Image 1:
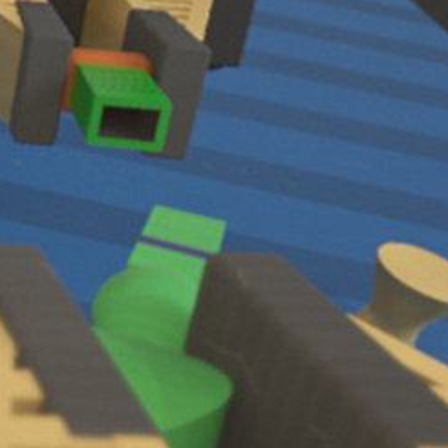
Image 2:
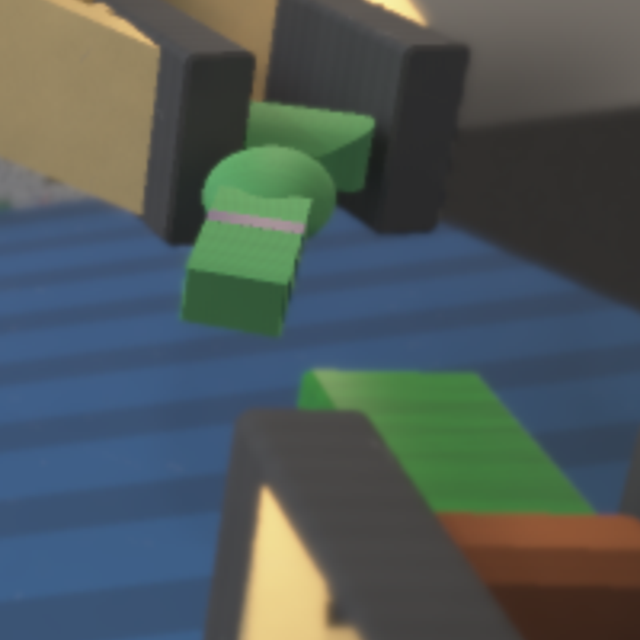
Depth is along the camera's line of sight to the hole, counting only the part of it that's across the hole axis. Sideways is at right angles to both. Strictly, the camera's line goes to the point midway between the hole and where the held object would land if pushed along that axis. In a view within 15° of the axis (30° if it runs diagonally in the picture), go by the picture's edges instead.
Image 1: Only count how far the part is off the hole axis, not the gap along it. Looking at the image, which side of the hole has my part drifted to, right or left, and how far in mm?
Right, 1.7 mm
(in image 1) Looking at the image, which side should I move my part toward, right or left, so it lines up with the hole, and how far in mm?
Left, 1.7 mm
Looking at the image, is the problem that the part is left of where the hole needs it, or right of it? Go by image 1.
It's right of it.
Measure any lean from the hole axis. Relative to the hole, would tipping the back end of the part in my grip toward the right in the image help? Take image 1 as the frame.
Yes
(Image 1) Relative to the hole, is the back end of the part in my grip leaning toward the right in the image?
No
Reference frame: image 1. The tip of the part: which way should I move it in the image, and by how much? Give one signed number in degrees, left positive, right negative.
21.6°
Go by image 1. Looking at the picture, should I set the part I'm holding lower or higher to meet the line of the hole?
higher
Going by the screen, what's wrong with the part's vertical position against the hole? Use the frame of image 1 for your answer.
It's low
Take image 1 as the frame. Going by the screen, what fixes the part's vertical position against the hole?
Bring it higher
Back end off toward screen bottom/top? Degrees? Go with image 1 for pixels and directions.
Toward screen top, 1.6°
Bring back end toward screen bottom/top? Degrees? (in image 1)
Toward screen bottom, 1.6°
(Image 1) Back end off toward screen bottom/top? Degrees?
Toward screen top, 1.6°
